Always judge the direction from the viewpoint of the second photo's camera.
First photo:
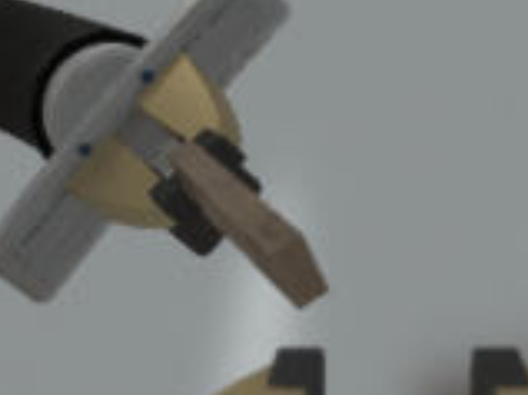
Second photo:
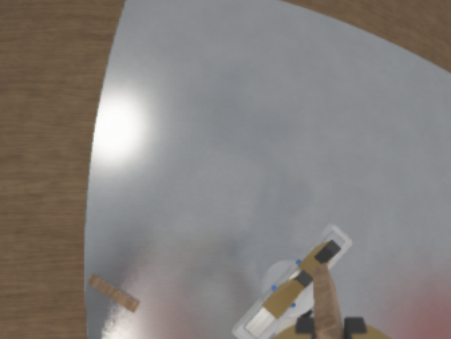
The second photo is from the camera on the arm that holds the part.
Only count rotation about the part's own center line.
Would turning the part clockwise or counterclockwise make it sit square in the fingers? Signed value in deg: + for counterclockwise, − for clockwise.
-19

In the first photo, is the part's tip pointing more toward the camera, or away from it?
Toward

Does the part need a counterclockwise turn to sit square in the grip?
No
